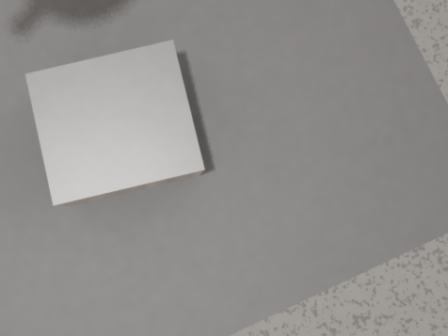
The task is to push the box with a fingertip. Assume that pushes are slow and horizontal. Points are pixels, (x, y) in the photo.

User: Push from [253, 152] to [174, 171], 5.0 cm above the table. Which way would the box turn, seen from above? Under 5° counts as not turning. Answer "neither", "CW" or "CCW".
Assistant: CW
